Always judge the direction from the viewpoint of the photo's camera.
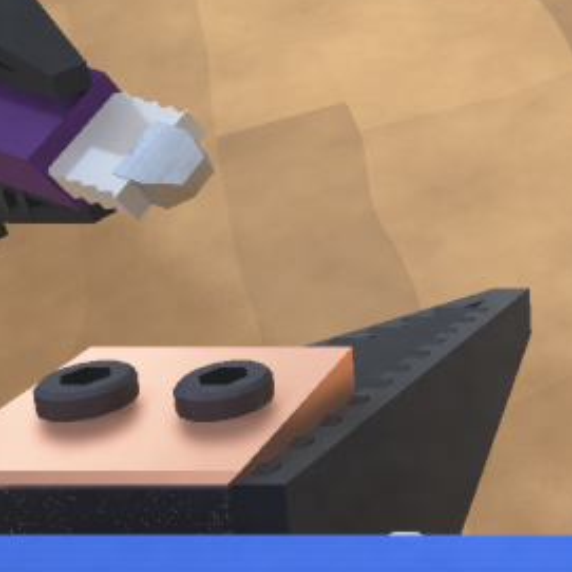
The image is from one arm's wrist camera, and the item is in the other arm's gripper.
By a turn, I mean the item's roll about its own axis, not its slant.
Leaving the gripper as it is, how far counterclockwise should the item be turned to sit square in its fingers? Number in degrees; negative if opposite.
-24.3
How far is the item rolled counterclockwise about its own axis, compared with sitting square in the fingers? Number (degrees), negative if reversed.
24.3
